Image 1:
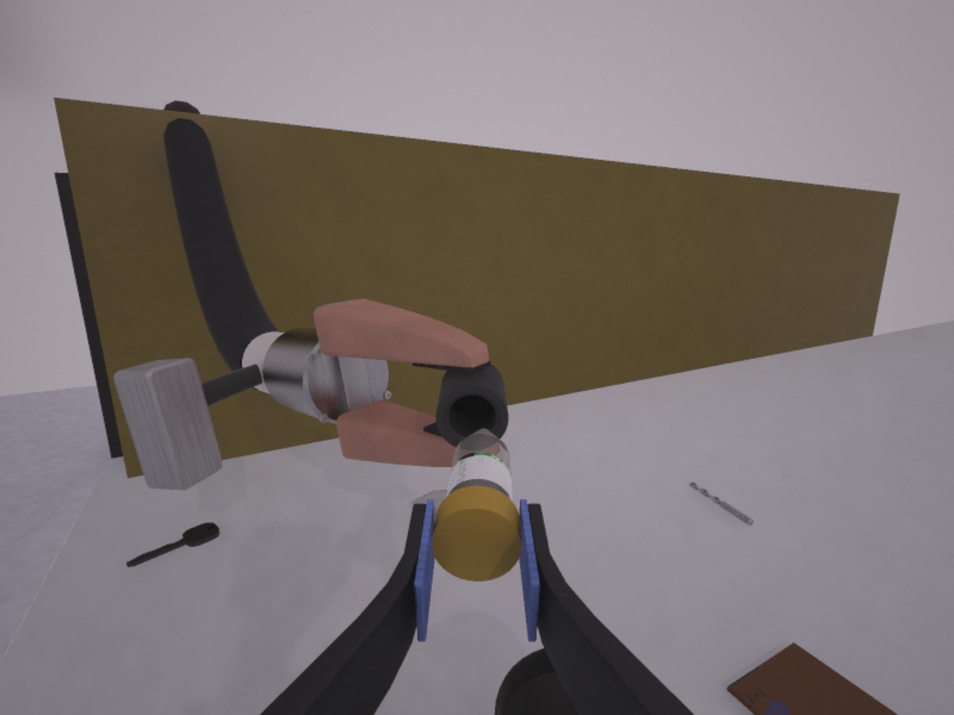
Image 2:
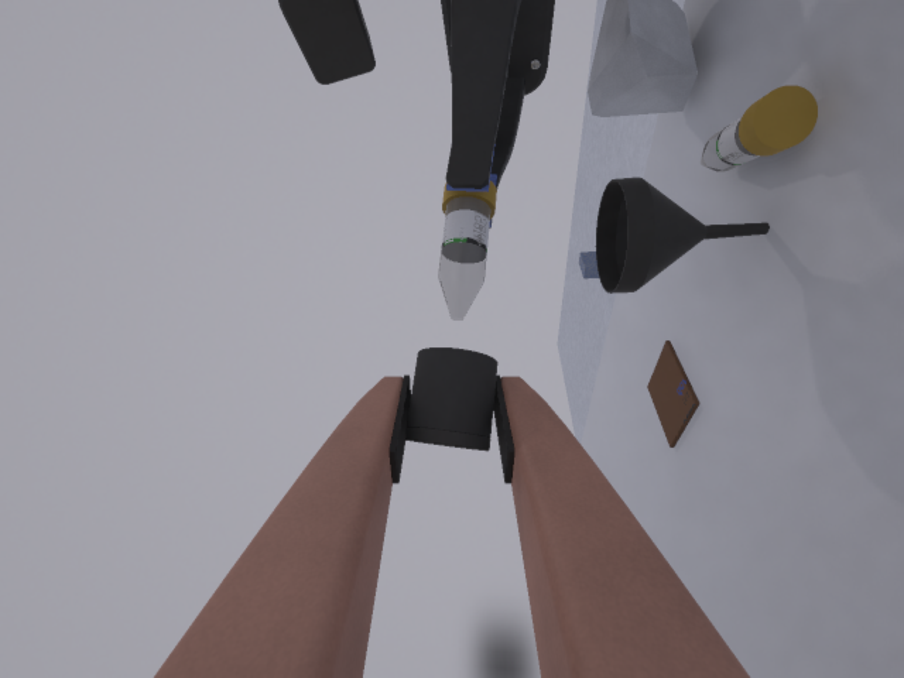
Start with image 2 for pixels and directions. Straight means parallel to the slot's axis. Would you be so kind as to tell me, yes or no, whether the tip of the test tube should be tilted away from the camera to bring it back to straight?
No

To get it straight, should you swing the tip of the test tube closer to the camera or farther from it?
closer

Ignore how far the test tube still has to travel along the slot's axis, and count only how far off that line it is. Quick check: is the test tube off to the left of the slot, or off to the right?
It's off to the left.

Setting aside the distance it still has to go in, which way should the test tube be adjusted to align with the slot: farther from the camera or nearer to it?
Nearer
